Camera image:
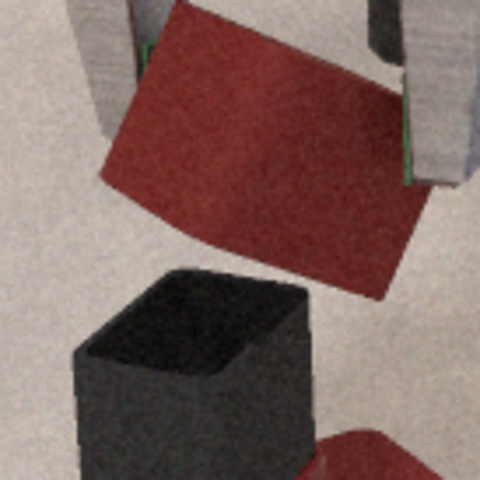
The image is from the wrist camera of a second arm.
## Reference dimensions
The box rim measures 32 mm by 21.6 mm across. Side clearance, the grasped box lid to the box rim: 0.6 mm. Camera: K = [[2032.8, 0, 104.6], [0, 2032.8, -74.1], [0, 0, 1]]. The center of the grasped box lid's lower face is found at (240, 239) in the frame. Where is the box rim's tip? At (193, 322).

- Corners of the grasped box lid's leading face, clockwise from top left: (83, 169), (281, 237), (399, 309), (193, 241)
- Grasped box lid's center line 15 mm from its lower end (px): (287, 132)
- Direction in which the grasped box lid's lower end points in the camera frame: [-0.40, 0.92, 0.01]
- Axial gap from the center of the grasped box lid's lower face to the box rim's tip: 12.9 mm
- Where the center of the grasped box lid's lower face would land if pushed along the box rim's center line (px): (245, 331)
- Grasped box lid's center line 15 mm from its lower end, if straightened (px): (235, 129)
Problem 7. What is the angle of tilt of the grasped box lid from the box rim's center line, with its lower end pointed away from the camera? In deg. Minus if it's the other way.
-15
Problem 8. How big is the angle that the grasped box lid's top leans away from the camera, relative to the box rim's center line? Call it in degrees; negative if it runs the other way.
15
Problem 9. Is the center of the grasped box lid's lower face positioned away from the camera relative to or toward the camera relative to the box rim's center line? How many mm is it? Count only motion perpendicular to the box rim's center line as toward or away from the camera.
3.3 mm toward
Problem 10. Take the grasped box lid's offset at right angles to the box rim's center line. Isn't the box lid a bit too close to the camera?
Yes
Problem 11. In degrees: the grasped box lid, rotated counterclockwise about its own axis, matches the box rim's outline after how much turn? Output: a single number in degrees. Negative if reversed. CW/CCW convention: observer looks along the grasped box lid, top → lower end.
29
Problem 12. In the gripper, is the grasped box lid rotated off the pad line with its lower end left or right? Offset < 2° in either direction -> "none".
Left
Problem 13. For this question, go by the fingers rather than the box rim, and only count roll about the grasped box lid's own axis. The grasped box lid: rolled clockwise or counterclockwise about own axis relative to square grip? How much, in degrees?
25° clockwise
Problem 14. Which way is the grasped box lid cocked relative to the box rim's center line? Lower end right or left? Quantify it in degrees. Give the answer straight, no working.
27° left
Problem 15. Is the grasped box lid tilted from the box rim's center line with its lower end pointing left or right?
Left
